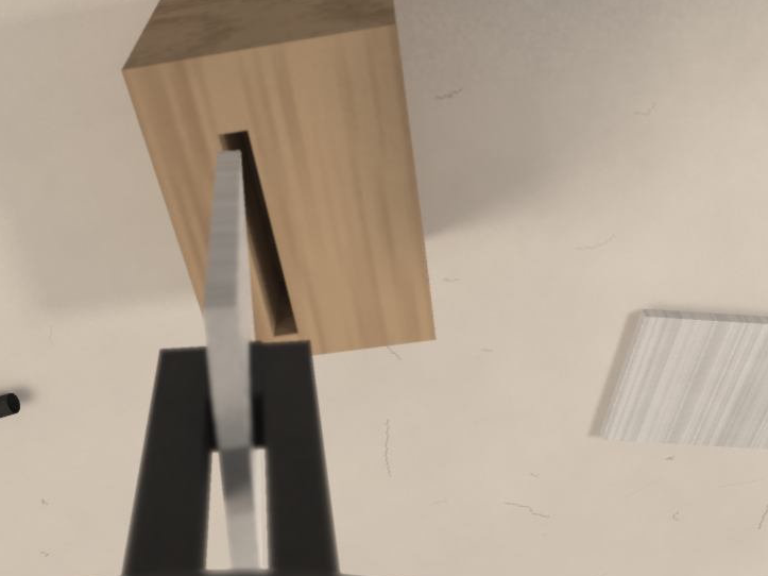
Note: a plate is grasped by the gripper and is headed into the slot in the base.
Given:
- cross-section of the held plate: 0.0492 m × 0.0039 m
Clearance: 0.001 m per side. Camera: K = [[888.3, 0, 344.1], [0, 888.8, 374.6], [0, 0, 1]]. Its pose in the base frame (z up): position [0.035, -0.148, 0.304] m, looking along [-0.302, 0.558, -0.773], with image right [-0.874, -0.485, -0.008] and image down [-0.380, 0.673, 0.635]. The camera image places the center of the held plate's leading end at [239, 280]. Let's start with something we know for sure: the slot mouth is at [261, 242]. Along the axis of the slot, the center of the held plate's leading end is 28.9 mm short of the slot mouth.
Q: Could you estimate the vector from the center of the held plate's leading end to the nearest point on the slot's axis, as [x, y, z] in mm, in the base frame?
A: [-5.5, 7.3, 0.0]

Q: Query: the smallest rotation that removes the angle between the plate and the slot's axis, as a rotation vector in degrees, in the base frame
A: [-10, 1, 0]

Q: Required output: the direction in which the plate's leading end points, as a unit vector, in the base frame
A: [0.02, 0.18, -0.98]

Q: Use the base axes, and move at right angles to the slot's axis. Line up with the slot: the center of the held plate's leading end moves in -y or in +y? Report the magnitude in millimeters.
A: +y, 7 mm

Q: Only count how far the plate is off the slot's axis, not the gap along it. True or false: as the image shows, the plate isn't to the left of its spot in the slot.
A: False

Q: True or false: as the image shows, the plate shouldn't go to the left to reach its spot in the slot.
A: True

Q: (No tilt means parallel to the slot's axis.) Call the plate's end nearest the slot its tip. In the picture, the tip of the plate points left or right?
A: left

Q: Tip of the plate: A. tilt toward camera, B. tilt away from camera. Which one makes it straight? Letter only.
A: A

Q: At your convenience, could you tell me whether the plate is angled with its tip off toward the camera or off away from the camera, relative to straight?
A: Away

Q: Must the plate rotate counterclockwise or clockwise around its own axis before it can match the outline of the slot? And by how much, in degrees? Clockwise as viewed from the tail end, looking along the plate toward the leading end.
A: counterclockwise, 9.0°

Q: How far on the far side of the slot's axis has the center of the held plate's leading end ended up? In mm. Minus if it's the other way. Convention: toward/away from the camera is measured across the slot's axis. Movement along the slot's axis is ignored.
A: -9

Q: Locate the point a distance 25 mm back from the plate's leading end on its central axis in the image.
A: [238, 345]

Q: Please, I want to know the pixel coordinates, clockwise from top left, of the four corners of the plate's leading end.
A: [217, 151], [240, 150], [258, 391], [239, 392]

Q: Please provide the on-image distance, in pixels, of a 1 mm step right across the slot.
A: 4.6

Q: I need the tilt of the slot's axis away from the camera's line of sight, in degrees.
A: 31.4°

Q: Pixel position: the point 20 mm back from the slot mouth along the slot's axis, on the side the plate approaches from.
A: [253, 294]

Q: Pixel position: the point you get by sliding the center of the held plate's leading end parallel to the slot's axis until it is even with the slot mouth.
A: [253, 205]

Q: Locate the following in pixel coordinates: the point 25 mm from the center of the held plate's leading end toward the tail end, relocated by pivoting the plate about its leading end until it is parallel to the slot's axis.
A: [224, 364]

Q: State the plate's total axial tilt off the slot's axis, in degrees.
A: 10.2°
